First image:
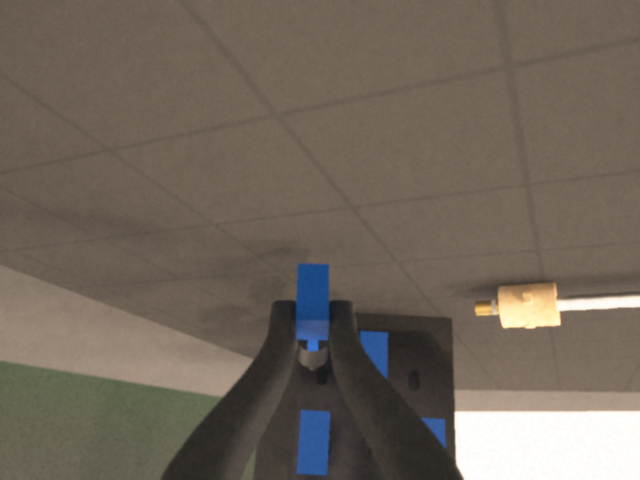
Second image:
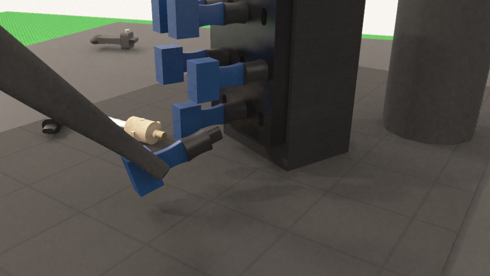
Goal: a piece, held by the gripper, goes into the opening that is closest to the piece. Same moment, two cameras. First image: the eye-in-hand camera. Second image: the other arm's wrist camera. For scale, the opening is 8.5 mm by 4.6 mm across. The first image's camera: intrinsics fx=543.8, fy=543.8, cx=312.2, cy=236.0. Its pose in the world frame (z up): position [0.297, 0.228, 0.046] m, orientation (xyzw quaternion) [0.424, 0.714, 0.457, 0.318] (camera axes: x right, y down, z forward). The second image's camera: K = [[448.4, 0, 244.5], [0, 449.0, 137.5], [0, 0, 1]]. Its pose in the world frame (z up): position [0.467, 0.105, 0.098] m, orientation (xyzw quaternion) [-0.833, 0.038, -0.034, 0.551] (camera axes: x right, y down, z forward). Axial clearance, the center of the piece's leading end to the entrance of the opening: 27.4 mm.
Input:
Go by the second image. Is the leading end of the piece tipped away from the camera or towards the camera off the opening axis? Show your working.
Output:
If it were straight, the piece would be seen about 61° from end-on
It's seen about 69° from end-on
Its tail end leans 69 - 61 = 8° away from the camera, so its leading end points towards the camera
Answer: Towards
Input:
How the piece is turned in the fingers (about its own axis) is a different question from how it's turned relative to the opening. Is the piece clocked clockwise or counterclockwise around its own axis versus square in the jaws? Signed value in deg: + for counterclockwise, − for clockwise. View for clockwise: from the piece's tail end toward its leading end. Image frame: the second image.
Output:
-1
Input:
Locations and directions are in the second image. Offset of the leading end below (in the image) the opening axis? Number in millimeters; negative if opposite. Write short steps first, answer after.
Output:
Leading end at (220, 132), opening at (260, 119)
Gap along the axis ≈ 27.4 mm
Pushed straight in, it lands at (263, 122)
Its miss has a component of 3.1 px down in the image
Scale that way ≈ 1.86 px/mm
Offset = 3.1 / 1.86 = 1.7 mm
Answer: 1.7
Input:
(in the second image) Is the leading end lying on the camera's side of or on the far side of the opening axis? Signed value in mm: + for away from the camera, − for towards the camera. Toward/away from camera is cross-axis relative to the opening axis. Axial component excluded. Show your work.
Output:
Leading end at (220, 132), opening at (260, 119)
Gap along the axis ≈ 27.4 mm
Pushed straight in, it lands at (263, 122)
Its miss has a component of 2.2 px towards the camera
Scale that way ≈ 1.05 px/mm
Offset = 2.2 / 1.05 = 2.1 mm
Answer: -2.1
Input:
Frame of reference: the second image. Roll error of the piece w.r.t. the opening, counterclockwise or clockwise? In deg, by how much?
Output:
Counterclockwise, 3°
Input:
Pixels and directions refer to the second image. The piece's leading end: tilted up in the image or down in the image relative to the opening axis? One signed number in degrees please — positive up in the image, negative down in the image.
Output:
12
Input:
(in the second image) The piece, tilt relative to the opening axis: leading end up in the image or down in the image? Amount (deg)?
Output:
Up, 12°
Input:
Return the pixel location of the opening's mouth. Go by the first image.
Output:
(322, 374)
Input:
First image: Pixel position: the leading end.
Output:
(312, 361)
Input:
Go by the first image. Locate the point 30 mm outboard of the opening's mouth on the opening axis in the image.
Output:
(319, 362)
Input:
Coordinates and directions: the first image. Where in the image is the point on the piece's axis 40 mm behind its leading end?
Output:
(312, 306)
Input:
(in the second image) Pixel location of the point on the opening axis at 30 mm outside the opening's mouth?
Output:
(212, 130)
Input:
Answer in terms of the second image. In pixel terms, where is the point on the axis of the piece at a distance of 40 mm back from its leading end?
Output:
(148, 168)
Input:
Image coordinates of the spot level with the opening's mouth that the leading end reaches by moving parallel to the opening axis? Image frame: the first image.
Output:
(315, 372)
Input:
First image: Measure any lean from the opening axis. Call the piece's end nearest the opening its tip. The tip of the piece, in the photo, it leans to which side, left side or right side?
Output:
left
